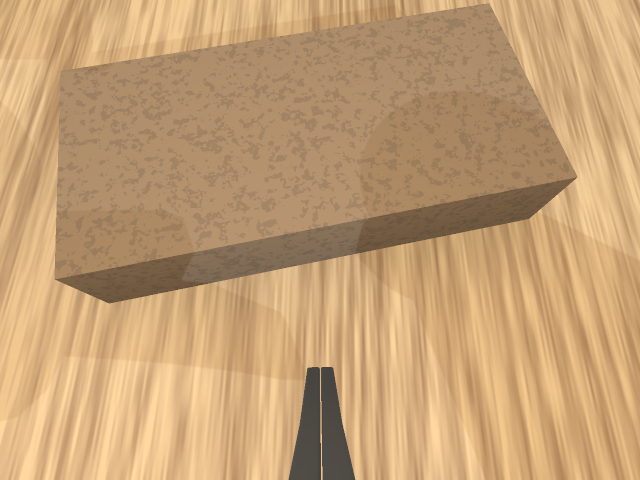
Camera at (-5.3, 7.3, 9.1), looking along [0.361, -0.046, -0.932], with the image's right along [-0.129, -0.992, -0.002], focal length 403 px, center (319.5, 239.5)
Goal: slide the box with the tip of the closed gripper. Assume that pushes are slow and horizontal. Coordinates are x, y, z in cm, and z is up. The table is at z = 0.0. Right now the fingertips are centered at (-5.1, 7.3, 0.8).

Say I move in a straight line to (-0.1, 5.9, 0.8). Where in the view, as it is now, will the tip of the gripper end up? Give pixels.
(352, 158)

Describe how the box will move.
It slides, and turns counterclockwise by about 20° (seen from above).
